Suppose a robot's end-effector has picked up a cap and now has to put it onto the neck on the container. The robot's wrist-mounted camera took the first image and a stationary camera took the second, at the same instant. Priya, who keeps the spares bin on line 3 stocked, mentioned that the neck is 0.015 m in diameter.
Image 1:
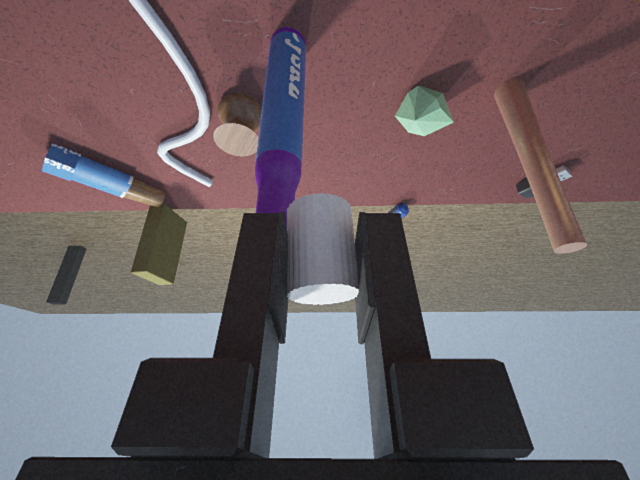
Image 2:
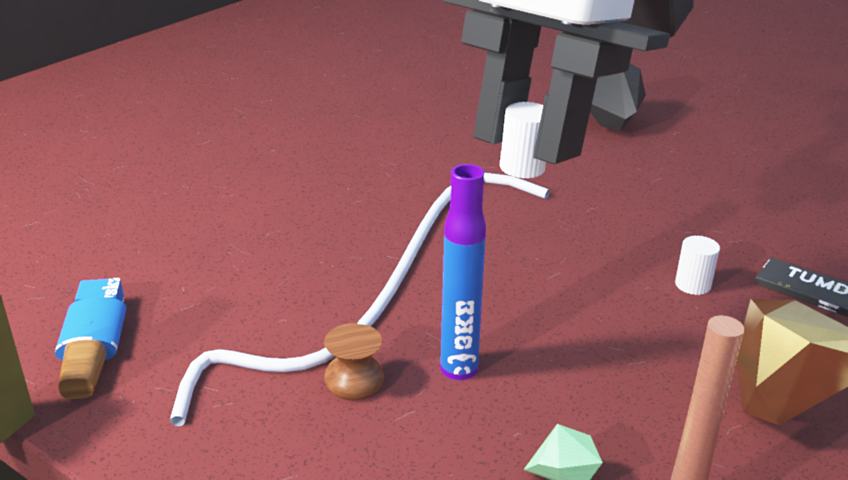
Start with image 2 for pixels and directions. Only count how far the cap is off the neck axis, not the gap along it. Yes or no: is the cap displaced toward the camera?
No
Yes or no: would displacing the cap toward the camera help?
Yes
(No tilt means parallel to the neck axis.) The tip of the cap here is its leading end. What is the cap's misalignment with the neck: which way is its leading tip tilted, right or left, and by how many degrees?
Left, 2 degrees
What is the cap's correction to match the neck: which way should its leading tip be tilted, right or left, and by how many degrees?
Right, 2 degrees
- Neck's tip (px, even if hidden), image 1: (273, 235)
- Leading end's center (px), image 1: (319, 211)
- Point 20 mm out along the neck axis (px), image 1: (269, 287)
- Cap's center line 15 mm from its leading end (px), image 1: (321, 254)
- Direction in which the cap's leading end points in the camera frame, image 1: [-0.04, -0.90, 0.44]
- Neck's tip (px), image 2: (467, 171)
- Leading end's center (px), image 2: (522, 166)
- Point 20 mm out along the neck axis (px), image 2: (469, 131)
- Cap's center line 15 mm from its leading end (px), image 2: (526, 137)
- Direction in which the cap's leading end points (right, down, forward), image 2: [-0.05, 0.83, 0.55]
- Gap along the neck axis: 1 mm
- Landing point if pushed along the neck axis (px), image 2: (522, 168)
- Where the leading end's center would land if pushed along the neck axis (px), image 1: (319, 209)
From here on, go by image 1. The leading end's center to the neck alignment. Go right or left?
Left
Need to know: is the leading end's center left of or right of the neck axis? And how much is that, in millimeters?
15 mm right
